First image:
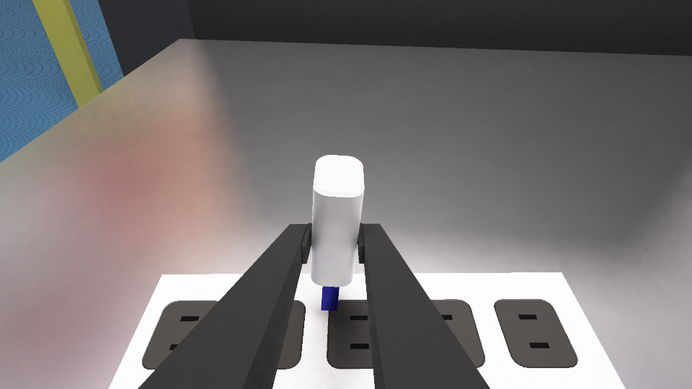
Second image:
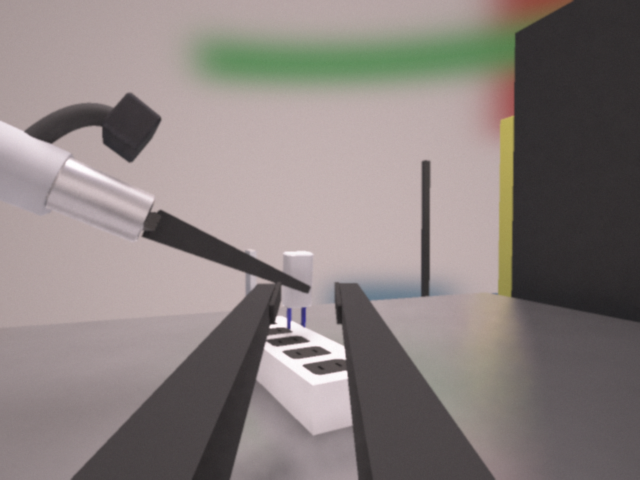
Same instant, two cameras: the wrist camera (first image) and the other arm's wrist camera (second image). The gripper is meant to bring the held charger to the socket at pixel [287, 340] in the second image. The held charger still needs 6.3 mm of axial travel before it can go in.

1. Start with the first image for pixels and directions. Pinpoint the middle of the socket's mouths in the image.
(359, 331)

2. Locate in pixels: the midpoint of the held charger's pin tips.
(329, 296)

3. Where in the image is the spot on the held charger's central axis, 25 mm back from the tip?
(333, 252)

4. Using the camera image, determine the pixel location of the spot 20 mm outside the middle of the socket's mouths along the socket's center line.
(359, 298)

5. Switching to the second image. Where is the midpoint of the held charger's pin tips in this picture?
(295, 327)

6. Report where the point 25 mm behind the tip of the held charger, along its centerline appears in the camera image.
(296, 297)

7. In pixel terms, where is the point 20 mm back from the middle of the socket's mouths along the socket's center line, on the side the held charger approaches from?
(287, 315)

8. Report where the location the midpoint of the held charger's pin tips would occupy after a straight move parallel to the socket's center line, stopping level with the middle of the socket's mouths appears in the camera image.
(295, 335)

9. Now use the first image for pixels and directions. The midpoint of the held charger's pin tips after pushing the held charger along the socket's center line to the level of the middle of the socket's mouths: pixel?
(330, 306)

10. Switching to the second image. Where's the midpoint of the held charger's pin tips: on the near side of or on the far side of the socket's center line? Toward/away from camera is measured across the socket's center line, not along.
far side

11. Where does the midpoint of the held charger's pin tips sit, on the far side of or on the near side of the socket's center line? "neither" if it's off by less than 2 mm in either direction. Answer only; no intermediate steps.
far side

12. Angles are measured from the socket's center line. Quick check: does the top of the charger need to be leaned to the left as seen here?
Yes.

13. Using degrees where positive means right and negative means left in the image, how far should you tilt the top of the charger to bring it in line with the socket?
-2°

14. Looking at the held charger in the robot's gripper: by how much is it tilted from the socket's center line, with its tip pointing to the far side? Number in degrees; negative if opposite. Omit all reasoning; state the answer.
4

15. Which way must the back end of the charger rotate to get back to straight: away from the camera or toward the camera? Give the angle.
Away from the camera, 4°

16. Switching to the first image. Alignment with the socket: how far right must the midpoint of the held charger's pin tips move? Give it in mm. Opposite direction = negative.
11.6

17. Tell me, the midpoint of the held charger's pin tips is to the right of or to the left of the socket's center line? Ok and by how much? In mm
11.6 mm left
